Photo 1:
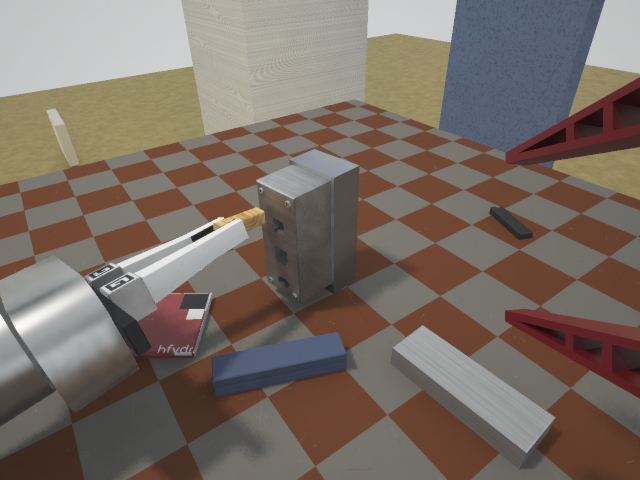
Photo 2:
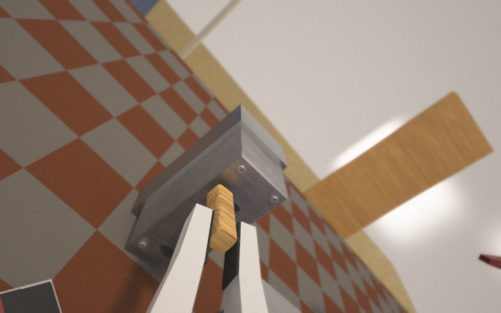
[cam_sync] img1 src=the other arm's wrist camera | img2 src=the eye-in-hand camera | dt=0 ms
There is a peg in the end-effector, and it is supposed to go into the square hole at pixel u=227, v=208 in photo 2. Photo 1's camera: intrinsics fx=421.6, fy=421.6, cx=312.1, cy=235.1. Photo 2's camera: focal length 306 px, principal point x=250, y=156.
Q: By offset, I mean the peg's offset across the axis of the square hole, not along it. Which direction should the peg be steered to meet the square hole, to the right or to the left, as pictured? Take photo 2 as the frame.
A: It should be steered to the right.

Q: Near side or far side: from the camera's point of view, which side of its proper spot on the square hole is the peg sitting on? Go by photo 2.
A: Near side

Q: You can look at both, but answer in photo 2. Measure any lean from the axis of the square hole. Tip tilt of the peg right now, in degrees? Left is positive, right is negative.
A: +4°

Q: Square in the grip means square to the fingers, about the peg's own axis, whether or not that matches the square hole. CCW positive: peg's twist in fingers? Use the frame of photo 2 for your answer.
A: -17°

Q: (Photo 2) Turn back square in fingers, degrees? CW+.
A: -17°

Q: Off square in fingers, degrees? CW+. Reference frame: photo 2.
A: +17°

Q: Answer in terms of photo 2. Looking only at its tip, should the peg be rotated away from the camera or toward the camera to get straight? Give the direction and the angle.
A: Toward the camera, 4°

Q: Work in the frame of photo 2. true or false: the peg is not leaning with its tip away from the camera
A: false

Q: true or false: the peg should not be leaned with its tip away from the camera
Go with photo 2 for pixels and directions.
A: true
